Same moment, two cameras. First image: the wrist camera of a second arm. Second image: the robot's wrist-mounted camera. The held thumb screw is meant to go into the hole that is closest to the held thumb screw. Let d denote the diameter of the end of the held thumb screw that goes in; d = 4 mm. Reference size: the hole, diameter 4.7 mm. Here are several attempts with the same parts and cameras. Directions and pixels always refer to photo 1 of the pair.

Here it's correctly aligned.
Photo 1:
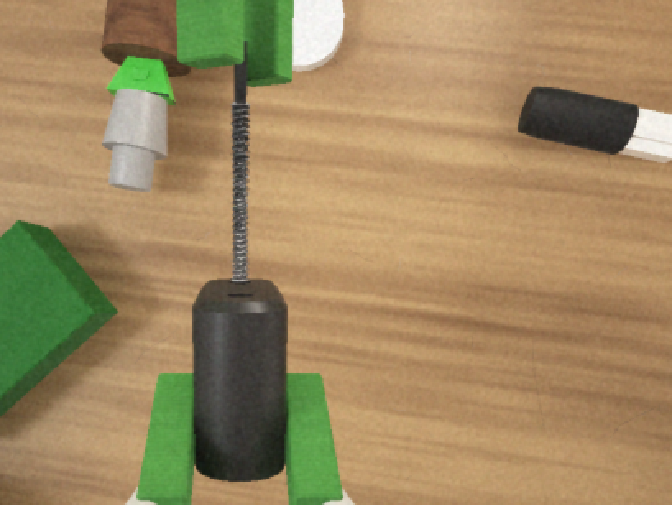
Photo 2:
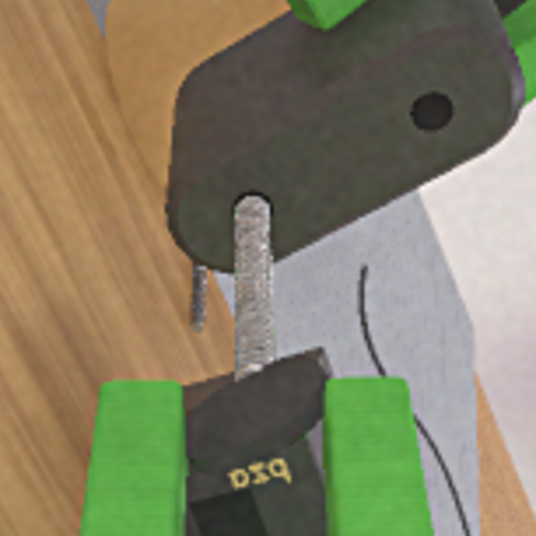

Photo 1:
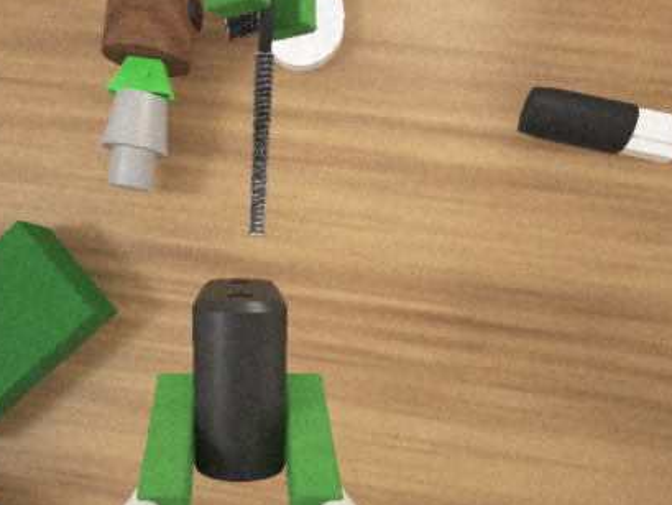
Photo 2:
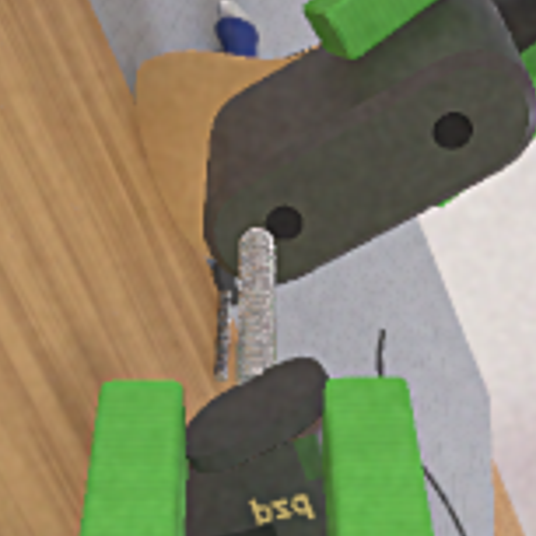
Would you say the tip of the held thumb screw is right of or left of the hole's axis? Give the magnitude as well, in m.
0.0034 m right
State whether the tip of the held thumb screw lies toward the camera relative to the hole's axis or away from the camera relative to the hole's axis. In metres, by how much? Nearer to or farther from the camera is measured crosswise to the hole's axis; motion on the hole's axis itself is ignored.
0.0018 m away
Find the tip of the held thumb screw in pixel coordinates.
[256, 235]
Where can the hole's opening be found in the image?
[240, 282]
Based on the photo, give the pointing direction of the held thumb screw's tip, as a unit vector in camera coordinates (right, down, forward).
[-0.04, 0.96, 0.27]
